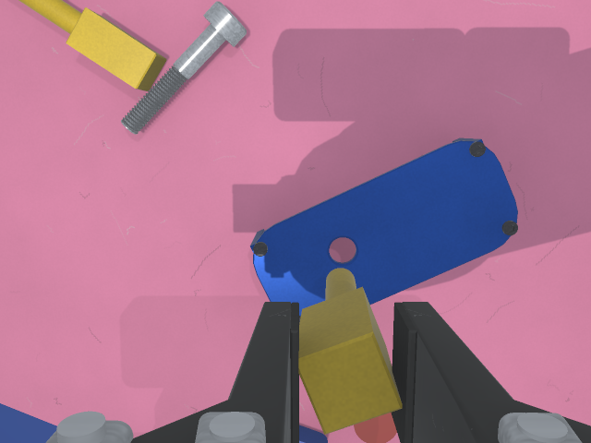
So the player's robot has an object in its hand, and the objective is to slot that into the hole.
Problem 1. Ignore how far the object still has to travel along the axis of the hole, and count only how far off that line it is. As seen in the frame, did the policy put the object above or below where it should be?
Below
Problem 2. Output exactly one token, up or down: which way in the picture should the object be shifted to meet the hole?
up
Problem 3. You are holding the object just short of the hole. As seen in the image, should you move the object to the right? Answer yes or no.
Yes
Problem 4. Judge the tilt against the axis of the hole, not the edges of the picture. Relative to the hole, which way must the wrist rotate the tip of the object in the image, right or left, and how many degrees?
Left, 2 degrees
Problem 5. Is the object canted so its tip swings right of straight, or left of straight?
Right
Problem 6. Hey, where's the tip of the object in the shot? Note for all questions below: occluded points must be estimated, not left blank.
(340, 281)
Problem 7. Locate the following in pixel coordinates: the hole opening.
(342, 251)
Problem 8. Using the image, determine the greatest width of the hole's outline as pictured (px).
27 px
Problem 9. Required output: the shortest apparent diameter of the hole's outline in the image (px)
26 px
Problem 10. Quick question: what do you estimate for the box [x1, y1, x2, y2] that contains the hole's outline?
[329, 237, 356, 264]
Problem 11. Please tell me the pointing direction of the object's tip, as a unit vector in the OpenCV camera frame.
[0.07, -0.14, 0.99]
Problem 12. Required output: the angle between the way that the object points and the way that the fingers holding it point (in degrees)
4°
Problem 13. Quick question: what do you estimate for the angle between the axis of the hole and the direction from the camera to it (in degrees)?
14°
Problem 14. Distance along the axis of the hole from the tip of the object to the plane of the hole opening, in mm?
Unclear from nearly end-on: about 18 to 37 mm. A look from the side would help.
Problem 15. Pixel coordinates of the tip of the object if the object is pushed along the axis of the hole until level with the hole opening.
(336, 261)
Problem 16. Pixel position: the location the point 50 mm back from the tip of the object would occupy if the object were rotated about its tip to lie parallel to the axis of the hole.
(355, 349)
